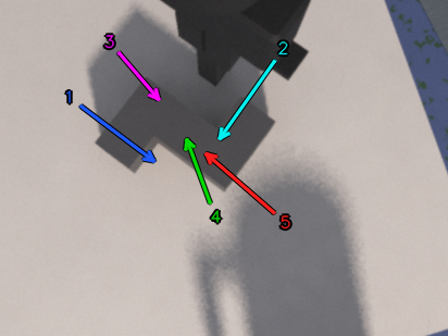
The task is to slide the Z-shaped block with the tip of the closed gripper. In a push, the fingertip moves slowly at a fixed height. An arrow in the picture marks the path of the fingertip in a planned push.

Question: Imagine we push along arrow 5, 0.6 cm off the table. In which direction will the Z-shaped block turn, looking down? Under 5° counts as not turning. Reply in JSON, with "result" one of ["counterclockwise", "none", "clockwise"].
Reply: {"result": "none"}
